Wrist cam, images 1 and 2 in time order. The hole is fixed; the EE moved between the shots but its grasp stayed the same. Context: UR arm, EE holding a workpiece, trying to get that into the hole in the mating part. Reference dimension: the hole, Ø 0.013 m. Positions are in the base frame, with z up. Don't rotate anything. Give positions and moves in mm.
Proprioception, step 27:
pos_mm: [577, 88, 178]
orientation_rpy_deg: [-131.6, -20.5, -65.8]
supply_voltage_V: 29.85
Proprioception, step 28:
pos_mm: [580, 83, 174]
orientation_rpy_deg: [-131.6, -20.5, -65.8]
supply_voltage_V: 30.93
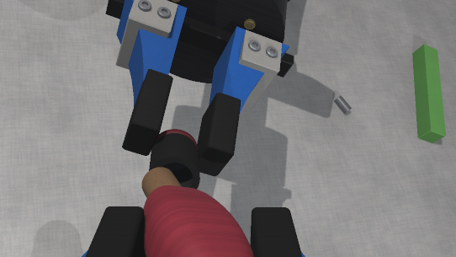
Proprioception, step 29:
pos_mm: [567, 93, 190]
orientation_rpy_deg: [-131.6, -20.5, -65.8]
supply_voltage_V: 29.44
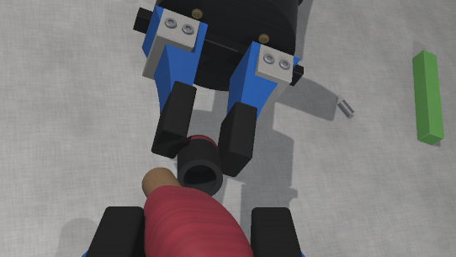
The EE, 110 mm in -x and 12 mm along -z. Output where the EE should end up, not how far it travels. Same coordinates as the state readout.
[457, 93, 178]
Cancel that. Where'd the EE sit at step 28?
[580, 83, 174]
